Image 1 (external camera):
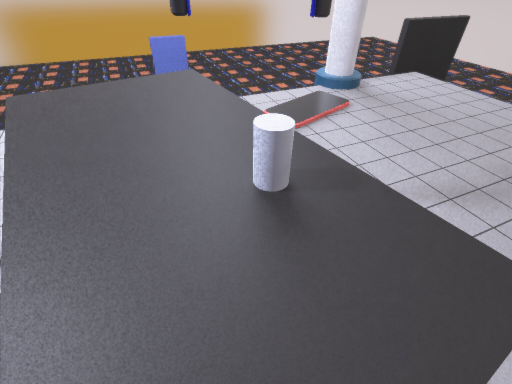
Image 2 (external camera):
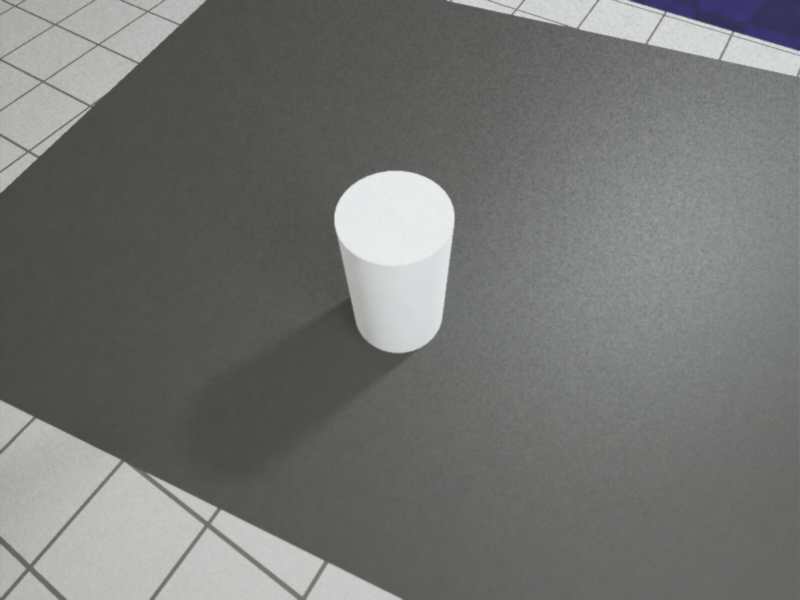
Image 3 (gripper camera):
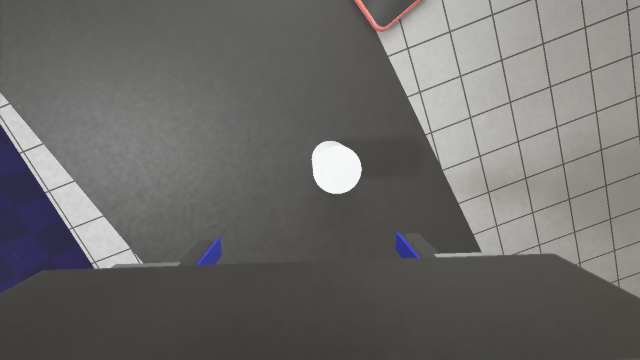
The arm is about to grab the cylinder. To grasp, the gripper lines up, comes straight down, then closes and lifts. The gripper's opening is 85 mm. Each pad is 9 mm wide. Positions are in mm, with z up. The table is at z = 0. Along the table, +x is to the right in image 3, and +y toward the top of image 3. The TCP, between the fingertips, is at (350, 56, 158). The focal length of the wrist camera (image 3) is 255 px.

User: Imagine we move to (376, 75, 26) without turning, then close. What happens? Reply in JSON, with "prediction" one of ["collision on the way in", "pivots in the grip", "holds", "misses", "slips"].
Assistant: {"prediction": "holds"}

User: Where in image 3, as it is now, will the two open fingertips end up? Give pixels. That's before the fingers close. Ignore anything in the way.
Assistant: (291, 165) and (377, 163)

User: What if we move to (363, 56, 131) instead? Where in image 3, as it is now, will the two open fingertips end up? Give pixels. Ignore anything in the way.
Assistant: (259, 224) and (402, 220)

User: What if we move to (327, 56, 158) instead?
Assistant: (173, 247) and (350, 241)

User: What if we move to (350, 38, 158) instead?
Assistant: (224, 280) and (393, 274)

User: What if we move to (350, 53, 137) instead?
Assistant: (233, 233) and (382, 229)

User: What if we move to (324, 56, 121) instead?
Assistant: (199, 219) and (335, 215)

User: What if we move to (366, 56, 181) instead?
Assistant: (243, 271) and (453, 263)

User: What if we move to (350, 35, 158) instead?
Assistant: (224, 284) and (393, 278)
